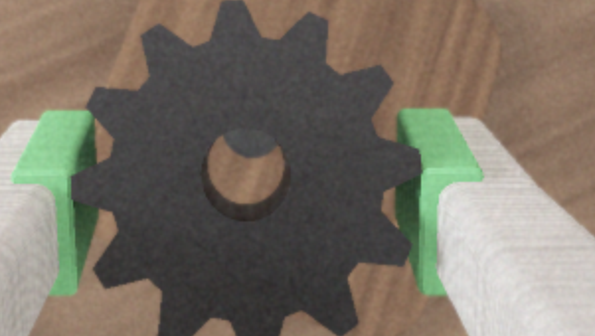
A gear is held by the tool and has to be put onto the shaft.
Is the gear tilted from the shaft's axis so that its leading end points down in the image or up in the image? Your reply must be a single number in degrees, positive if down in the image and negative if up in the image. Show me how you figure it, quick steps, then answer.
Leading end at [245, 164]
10 mm back along its center line: [245, 169]
If it were straight, that would be at [249, 169]
The difference has a component of 0.7 px up in the image
At about 8.57 px/mm, that's 0.7 / 8.57 = 0.1 mm
Its rear end leans asin(0.1 / 10) = 1° that way, so its leading end points down in the image
So: 1

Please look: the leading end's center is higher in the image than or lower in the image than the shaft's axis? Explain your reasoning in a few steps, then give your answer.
Leading end at [245, 164], shaft at [252, 126]
Gap along the axis ≈ 15.7 mm
Pushed straight on, it lands at [241, 157]
Its miss has a component of 31.4 px down in the image
Scale that way ≈ 6.9 px/mm
Offset = 31.4 / 6.9 = 4.6 mm
So: lower

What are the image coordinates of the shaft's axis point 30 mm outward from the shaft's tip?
[264, 132]

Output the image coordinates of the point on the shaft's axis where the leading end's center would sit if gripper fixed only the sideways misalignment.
[257, 128]

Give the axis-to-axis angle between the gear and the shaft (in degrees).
2

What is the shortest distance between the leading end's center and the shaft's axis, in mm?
4.8
